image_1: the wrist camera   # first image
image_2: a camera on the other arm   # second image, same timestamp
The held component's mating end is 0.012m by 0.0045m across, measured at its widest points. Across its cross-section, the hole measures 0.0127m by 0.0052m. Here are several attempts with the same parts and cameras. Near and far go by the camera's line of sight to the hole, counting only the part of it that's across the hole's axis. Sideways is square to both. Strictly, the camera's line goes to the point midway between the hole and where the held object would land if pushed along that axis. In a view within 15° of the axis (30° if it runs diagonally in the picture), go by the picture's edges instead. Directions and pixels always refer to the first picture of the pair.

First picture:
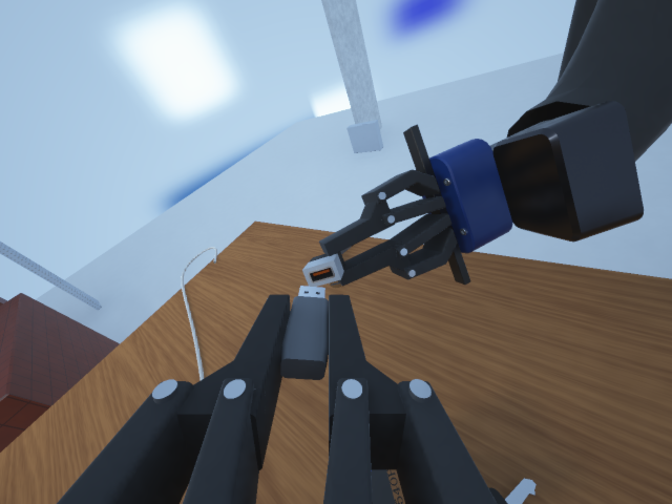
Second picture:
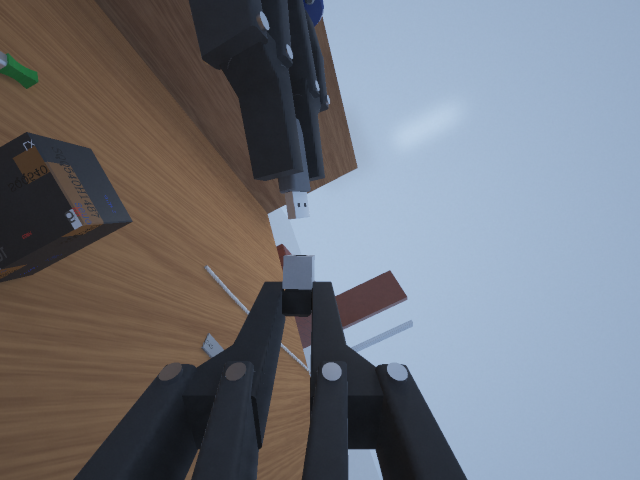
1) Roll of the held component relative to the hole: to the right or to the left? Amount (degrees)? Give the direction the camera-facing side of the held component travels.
Right, 27 deg
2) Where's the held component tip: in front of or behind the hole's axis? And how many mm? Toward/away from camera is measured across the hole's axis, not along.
Behind, 2 mm
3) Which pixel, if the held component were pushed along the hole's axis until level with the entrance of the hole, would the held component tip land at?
(320, 277)
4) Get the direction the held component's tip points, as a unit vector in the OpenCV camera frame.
[-0.01, -0.33, 0.94]

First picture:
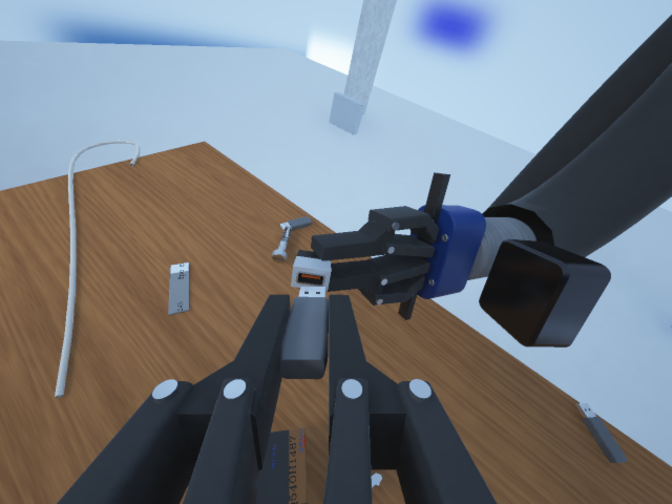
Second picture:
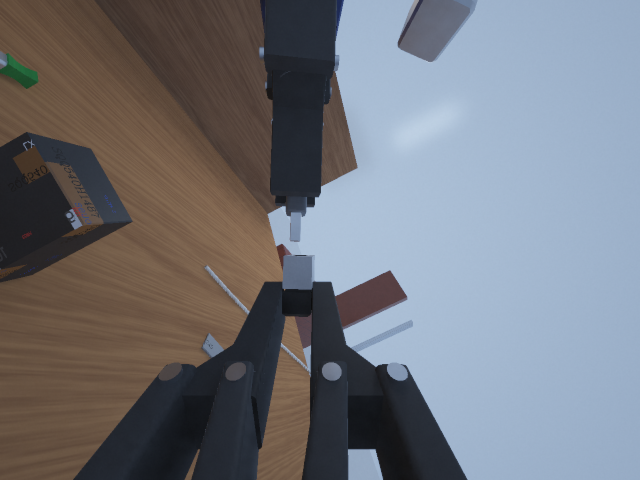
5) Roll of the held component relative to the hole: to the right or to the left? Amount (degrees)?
Left, 9 deg
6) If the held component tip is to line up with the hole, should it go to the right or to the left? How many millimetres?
Left, 2 mm
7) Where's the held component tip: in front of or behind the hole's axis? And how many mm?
Behind, 2 mm
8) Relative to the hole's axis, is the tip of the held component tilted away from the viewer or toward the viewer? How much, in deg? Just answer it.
0 deg
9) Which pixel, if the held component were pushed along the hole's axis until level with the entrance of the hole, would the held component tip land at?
(314, 283)
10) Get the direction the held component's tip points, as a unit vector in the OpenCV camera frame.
[0.00, -0.33, 0.95]

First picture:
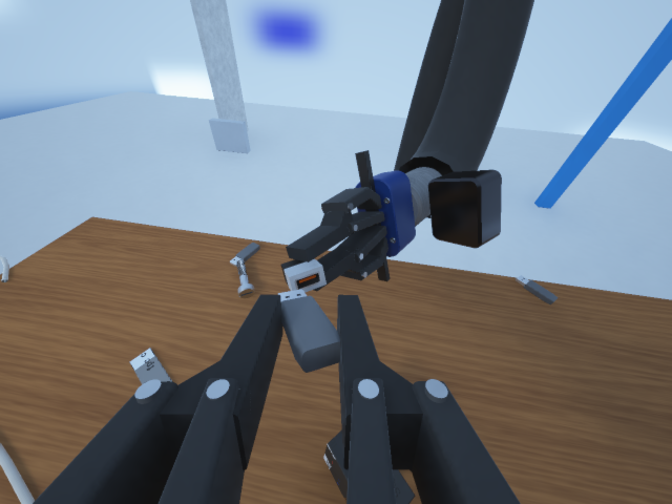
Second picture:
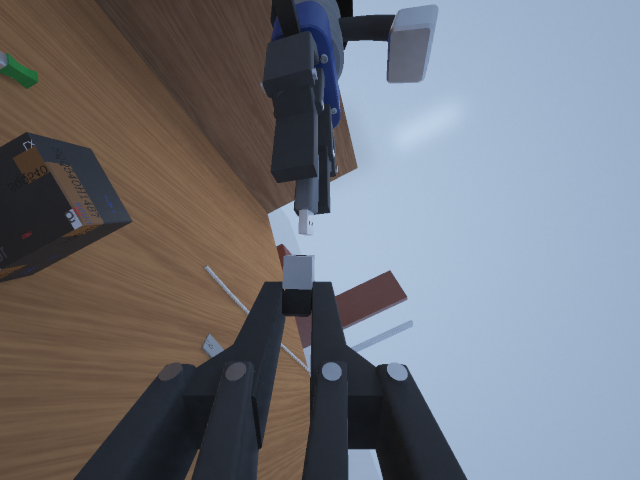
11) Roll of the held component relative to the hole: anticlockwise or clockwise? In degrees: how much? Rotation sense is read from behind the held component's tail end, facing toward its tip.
Clockwise, 11 deg
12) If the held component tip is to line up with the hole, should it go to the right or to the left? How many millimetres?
Right, 12 mm
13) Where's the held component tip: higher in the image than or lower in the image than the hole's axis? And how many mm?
Lower, 1 mm
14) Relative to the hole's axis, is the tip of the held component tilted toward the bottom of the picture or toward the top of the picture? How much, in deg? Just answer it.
0 deg
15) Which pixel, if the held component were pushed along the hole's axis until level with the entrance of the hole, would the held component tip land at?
(286, 287)
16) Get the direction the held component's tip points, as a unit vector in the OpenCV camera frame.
[-0.38, -0.21, 0.90]

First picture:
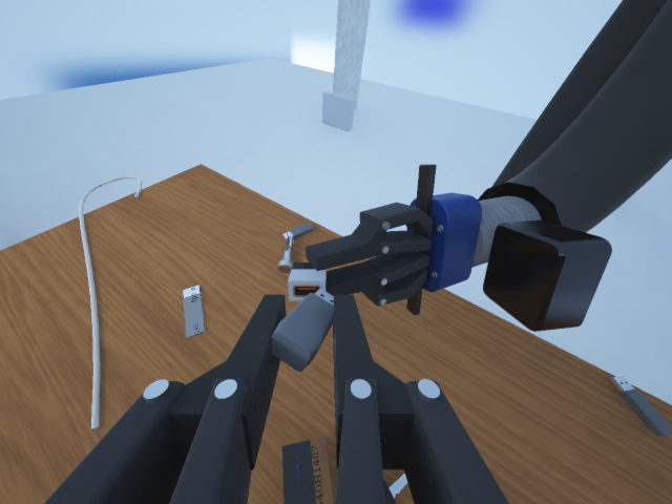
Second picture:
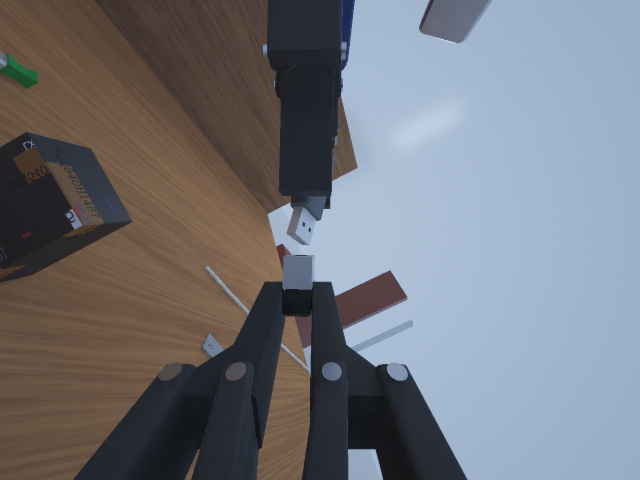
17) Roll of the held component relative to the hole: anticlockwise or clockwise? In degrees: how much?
Clockwise, 25 deg
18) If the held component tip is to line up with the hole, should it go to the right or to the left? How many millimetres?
Left, 11 mm
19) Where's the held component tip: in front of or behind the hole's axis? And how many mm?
In front, 1 mm
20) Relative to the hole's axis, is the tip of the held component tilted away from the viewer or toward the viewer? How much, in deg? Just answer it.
Away, 10 deg
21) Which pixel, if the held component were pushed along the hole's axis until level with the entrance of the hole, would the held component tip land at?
(328, 290)
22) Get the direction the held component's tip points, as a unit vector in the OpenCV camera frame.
[0.26, -0.12, 0.96]

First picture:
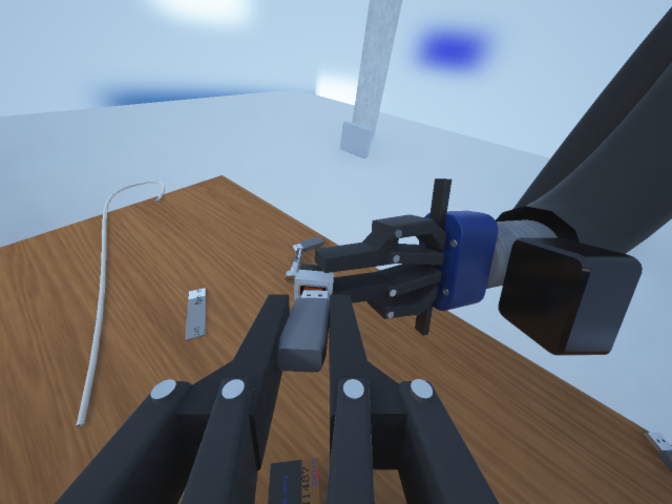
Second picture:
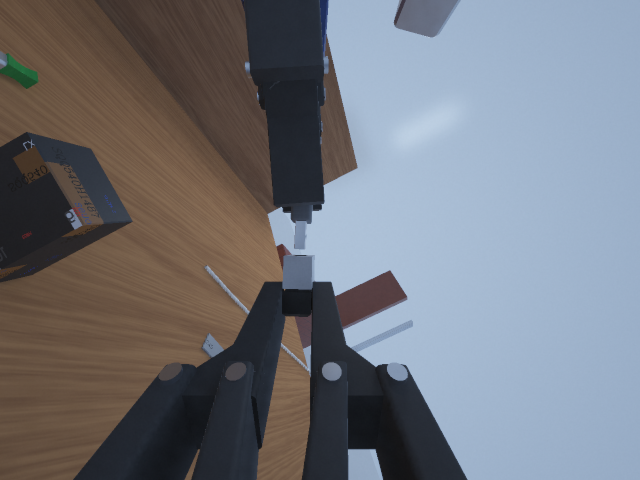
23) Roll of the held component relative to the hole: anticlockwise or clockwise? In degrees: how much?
Anticlockwise, 4 deg
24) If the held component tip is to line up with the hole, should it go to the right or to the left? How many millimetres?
Left, 2 mm
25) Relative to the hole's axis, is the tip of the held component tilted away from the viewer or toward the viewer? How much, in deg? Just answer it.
Away, 1 deg
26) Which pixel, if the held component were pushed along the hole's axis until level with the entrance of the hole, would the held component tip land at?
(316, 291)
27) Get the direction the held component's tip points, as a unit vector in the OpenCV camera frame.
[0.05, -0.21, 0.98]
